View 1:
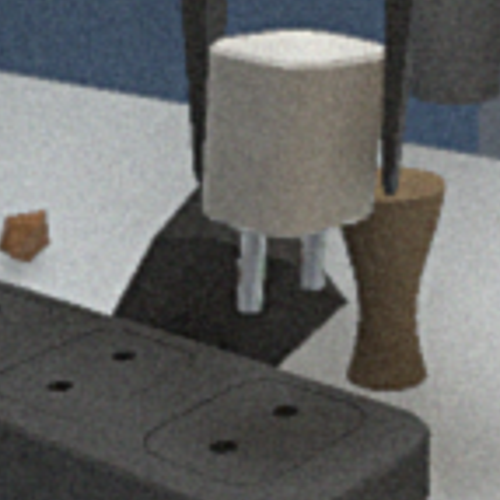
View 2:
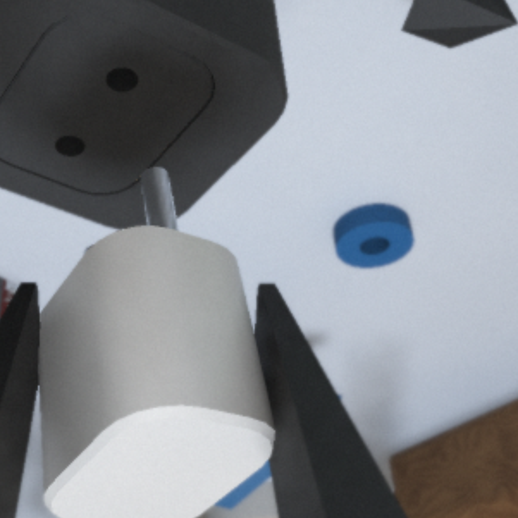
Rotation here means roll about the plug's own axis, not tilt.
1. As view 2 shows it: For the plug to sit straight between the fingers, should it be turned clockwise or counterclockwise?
counterclockwise
